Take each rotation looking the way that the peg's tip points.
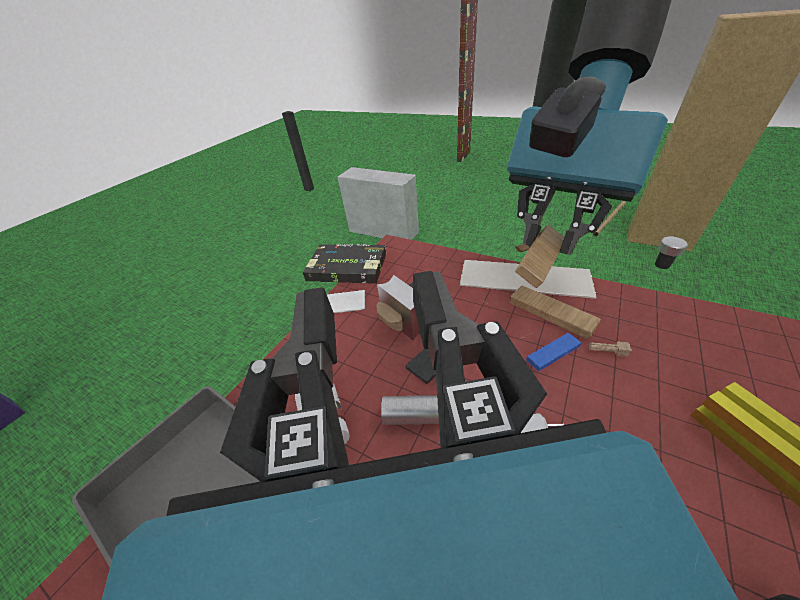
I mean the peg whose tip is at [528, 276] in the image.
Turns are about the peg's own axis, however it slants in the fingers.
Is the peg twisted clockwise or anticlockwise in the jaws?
Anticlockwise
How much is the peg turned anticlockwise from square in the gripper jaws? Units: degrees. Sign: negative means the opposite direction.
28
